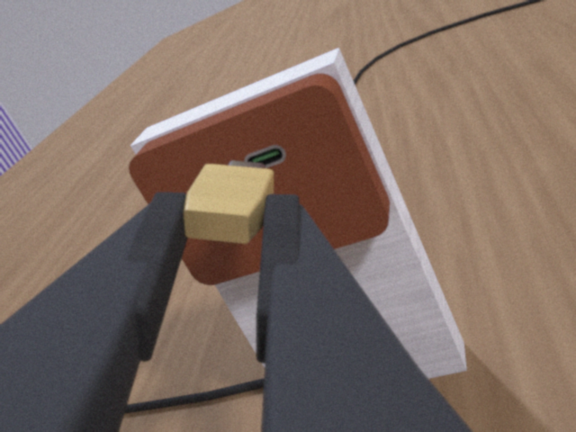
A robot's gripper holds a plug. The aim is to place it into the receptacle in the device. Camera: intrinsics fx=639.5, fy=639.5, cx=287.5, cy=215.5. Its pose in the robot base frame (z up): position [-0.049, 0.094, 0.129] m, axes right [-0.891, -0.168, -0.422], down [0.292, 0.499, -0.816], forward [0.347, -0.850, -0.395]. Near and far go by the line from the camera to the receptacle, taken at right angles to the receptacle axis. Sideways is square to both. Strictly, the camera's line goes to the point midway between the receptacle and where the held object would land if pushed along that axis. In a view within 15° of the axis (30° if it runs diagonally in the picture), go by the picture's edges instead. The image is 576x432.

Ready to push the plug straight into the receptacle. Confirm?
Not yet. Twist the plug 26° counterclockwise, as seen from its rear end. Move the plug 3 mm right and 2 mm away from the camera. Then guide it straight in.

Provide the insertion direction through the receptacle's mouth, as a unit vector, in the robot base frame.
[0.00, -1.00, 0.00]

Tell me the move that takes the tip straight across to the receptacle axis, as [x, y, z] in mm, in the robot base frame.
[-0.2, 0.0, -3.4]

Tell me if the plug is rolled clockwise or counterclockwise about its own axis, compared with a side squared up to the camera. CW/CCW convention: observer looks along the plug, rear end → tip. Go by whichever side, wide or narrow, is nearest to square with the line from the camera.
Counterclockwise

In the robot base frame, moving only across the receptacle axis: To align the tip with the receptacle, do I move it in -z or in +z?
-z

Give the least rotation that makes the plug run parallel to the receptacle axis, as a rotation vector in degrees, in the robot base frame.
[0, 0, 0]
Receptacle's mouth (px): (264, 158)
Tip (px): (247, 166)
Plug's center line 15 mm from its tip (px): (230, 199)
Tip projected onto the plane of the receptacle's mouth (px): (257, 146)
